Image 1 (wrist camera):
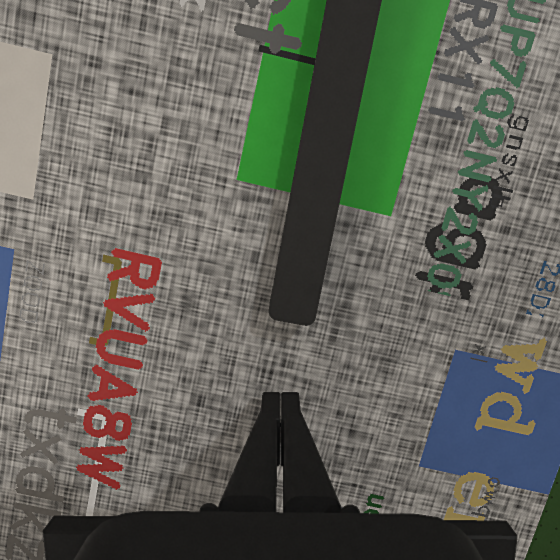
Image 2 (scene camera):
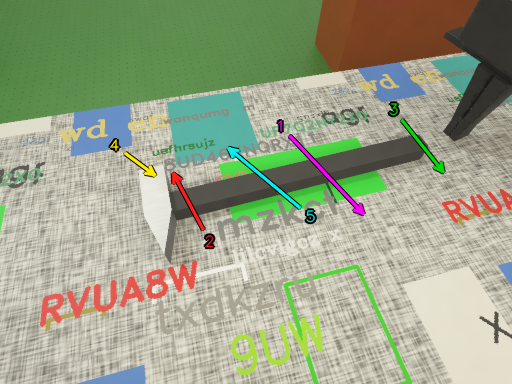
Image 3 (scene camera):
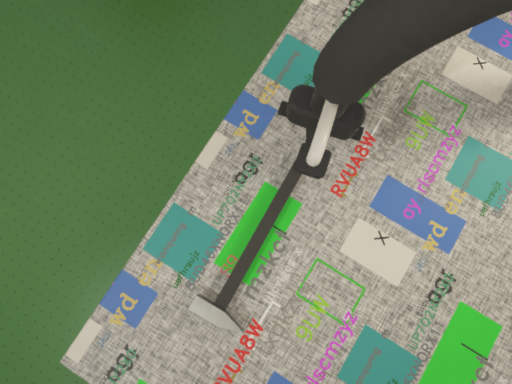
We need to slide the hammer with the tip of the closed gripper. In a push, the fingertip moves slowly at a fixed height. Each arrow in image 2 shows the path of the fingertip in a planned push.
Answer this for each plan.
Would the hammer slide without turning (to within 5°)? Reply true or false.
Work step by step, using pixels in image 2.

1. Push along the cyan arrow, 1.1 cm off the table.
Center of mass: (184, 199)
Path: (299, 207) to (229, 148)
Looking along the push, its line passes 6.6 cm right of the center of mass.
Pushing on the right turns it counterclockwise.
Answer: false
